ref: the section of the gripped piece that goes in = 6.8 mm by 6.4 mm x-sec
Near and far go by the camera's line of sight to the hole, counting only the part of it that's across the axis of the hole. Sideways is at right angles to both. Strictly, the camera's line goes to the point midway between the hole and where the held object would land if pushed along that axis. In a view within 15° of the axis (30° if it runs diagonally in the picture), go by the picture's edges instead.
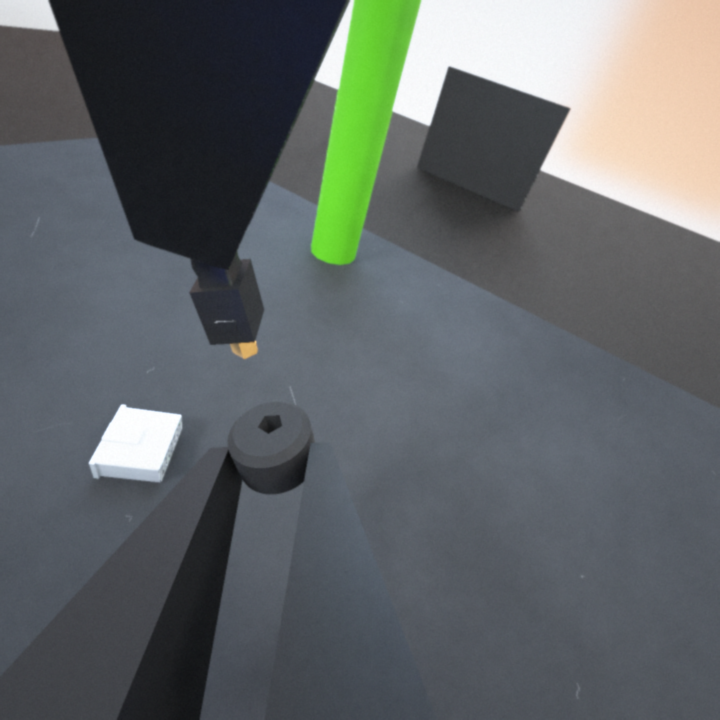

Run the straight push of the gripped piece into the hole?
Yes. It's lined up and straight, so slide it straight in.
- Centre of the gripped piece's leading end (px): x=247, y=351
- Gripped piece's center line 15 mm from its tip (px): x=231, y=305
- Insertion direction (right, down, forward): [0.07, 0.75, 0.66]
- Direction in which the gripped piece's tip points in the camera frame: [0.07, 0.75, 0.66]
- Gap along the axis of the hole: 29.7 mm
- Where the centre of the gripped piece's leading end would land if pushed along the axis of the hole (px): x=270, y=422
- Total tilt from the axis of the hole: 0°
